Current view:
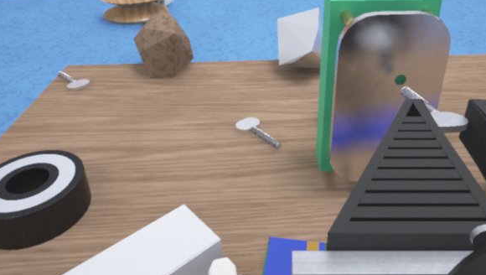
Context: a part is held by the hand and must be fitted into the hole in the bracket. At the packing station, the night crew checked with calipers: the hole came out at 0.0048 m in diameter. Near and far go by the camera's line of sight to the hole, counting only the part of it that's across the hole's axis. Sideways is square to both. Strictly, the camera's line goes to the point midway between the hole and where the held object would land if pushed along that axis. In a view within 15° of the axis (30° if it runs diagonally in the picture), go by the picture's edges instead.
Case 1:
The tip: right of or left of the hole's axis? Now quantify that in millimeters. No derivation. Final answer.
Left, 1 mm
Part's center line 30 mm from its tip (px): (446, 125)
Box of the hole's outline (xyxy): [394, 74, 406, 85]

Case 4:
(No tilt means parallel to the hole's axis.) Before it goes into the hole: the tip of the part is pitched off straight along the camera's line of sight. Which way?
Away from the lens
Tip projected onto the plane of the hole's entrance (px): (396, 79)

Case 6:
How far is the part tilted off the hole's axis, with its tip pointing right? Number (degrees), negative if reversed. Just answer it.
-8

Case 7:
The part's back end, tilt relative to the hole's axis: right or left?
Right
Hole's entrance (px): (400, 79)
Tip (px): (404, 91)

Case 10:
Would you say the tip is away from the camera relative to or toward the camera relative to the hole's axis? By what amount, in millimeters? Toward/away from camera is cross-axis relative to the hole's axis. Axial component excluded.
Toward, 1 mm

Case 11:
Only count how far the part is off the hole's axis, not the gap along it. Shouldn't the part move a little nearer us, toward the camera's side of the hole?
No
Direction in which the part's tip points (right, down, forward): [-0.15, -0.34, 0.93]
